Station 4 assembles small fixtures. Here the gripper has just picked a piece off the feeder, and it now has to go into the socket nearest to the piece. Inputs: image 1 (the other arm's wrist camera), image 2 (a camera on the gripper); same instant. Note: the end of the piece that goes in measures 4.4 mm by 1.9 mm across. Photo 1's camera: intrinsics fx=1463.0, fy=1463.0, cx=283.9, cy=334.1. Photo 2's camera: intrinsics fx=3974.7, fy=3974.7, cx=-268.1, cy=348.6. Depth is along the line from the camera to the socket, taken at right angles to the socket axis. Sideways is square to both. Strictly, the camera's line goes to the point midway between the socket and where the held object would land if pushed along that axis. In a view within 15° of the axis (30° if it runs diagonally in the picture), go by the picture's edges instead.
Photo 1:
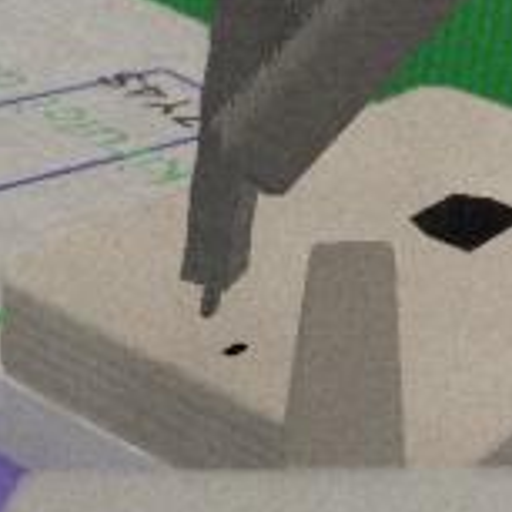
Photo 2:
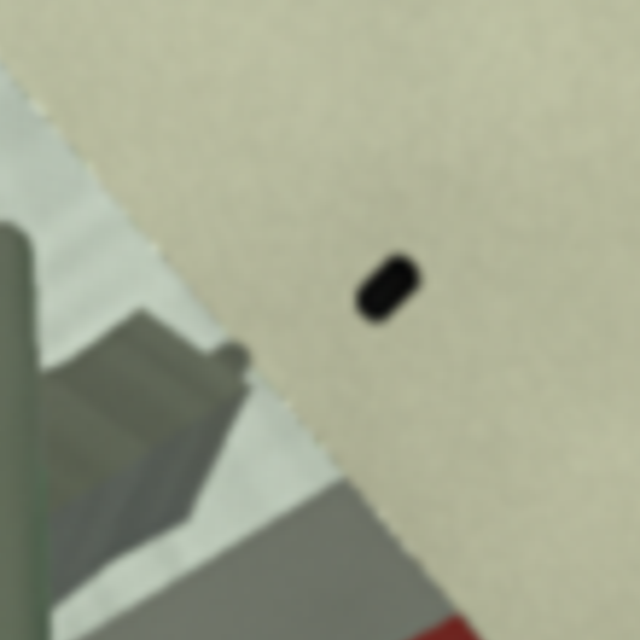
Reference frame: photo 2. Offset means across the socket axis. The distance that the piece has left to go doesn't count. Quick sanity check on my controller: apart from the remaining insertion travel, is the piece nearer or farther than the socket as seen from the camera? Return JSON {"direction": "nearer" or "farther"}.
{"direction": "farther"}

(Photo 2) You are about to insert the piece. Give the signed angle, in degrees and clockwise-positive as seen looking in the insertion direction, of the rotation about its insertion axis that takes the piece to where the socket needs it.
+17°

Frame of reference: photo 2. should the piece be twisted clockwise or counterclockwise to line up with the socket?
clockwise

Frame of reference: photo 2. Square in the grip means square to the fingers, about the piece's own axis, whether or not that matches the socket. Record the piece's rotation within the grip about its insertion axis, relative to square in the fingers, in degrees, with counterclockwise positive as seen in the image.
-26°

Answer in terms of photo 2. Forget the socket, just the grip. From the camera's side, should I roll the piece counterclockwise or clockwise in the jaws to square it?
counterclockwise

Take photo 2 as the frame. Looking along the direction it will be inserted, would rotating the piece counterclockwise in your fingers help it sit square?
Yes
